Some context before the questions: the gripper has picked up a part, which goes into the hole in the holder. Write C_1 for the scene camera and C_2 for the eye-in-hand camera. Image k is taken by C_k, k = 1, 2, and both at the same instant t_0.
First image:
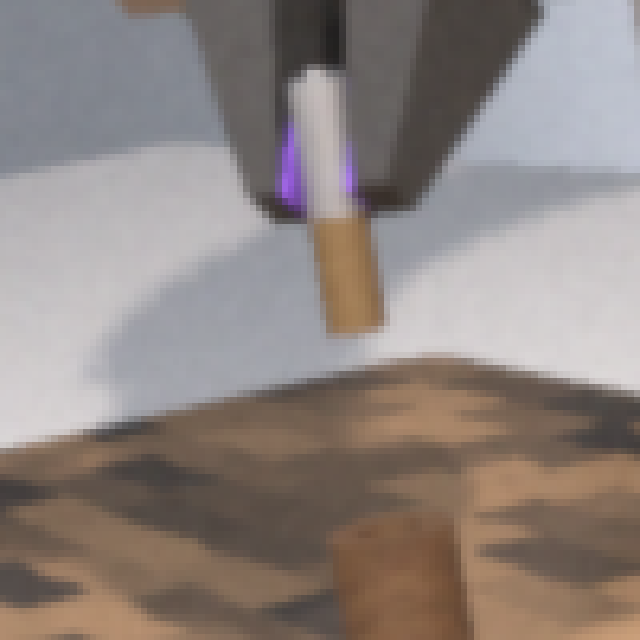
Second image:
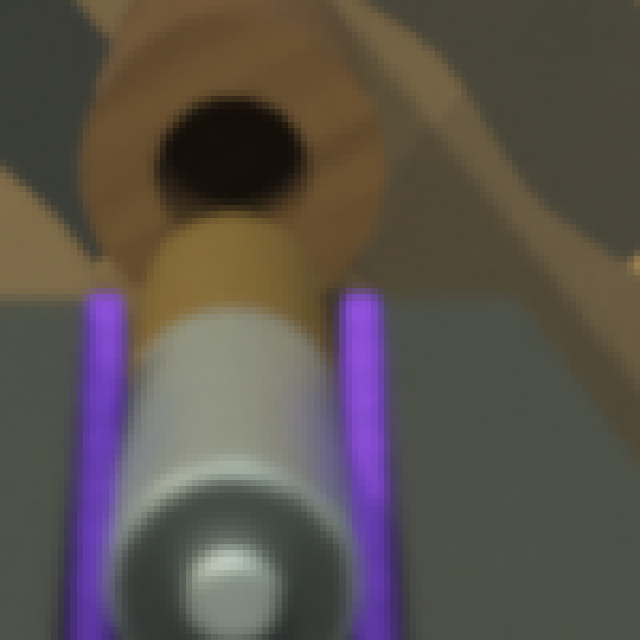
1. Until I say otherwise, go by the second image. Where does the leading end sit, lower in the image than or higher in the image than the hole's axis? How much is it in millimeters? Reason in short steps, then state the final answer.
Leading end at [233, 300], hole at [232, 172]
Gap along the axis ≈ 34.6 mm
Pushed straight in, it lands at [232, 172]
Its miss has a component of 0.0 px toward the bottom of the picture
Scale that way ≈ 13.57 px/mm
Offset = 0.0 / 13.57 = 0.0 mm
=> 0.0 mm
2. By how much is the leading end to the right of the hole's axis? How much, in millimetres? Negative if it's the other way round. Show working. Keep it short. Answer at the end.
Leading end at [233, 300], hole at [232, 172]
Gap along the axis ≈ 34.6 mm
Pushed straight in, it lands at [232, 172]
Its miss has a component of 0.1 px to the right
Scale that way ≈ 13.8 px/mm
Offset = 0.1 / 13.8 = 0.0 mm
=> 0.0
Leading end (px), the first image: [357, 331]
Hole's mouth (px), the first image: [390, 528]
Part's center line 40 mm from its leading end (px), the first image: [319, 101]
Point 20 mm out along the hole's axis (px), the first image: [371, 414]
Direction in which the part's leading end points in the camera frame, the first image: [0.17, 0.98, 0.06]
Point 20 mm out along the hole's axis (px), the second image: [232, 239]
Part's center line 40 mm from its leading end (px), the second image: [233, 553]
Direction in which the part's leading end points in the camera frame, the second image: [0.00, -0.32, 0.95]
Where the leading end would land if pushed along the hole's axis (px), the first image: [390, 528]
